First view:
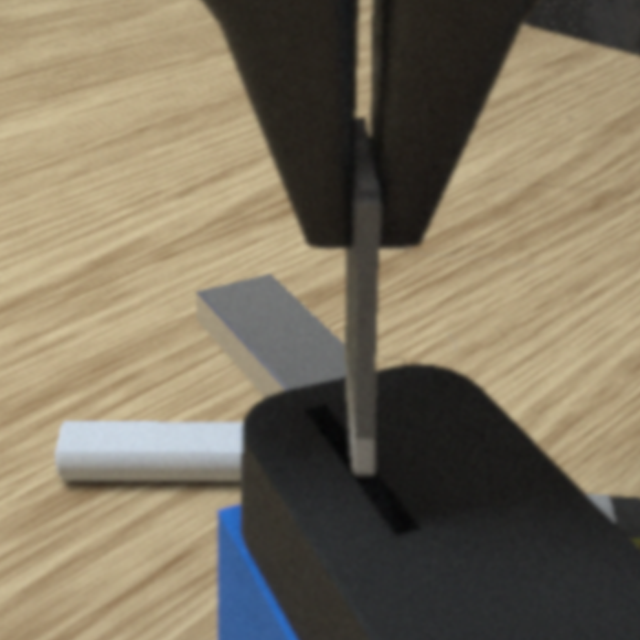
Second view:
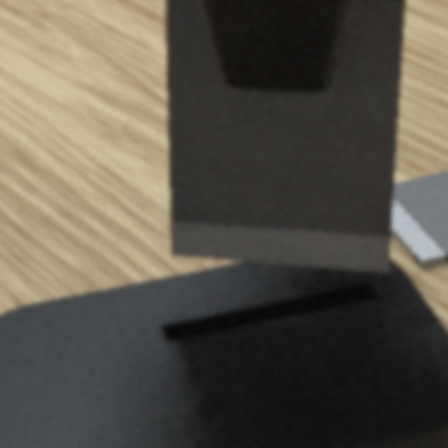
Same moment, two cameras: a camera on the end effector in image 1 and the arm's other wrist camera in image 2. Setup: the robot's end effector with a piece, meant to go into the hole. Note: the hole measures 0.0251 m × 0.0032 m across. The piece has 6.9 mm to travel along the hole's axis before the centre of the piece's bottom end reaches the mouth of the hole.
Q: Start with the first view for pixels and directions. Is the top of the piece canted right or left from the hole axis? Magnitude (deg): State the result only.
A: Left, 2 deg
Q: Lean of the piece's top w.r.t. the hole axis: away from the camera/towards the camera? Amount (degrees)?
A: Away, 2 deg
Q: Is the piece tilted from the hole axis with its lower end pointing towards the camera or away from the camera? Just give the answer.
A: Towards
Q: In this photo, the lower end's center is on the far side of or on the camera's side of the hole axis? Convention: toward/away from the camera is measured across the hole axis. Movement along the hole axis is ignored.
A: Far side
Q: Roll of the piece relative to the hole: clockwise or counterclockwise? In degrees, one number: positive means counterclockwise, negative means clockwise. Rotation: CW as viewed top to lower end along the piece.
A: -23
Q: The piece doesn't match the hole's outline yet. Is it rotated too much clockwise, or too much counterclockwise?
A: It's rotated too much clockwise.
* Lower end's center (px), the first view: (357, 411)
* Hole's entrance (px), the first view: (358, 465)
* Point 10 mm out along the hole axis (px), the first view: (362, 395)
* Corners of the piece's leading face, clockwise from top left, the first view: (344, 357), (361, 357), (373, 475), (353, 475)
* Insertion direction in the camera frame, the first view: [-0.01, 0.89, 0.45]
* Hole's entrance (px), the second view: (270, 311)
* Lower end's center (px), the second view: (279, 259)
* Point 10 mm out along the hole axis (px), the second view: (268, 238)
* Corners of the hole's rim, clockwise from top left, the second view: (159, 325), (369, 282), (379, 298), (166, 342)
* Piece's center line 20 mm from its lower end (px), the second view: (282, 98)
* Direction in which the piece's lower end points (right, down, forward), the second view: [0.02, 0.91, 0.42]
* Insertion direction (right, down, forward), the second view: [0.06, 0.89, 0.45]
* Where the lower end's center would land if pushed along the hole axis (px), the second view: (280, 310)
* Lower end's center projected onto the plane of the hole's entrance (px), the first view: (354, 459)
